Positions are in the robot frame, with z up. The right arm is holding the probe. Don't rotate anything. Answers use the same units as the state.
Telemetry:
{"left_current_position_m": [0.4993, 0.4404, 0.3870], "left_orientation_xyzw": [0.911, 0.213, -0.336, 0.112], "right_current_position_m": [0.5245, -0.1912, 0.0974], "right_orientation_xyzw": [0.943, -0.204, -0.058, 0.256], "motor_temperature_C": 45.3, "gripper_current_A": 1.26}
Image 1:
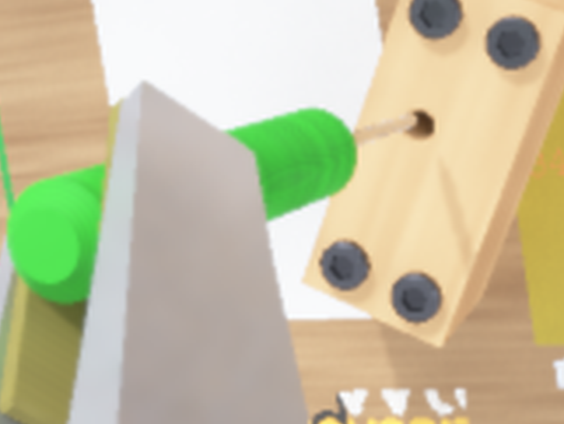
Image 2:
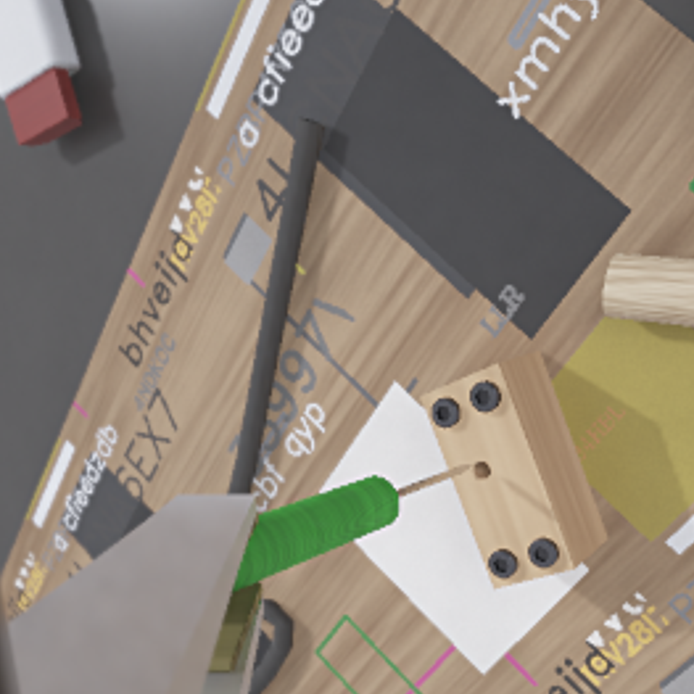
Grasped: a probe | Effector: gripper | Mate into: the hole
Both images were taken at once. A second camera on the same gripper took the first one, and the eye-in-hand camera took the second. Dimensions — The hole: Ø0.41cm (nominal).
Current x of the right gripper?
0.5245 m
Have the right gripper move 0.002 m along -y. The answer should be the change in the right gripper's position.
[0.0000, -0.0020, 0.0000]
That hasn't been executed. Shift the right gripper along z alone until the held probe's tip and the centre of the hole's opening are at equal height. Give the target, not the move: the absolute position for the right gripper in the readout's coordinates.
[0.5245, -0.1912, 0.0931]
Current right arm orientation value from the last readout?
[0.943, -0.204, -0.058, 0.256]
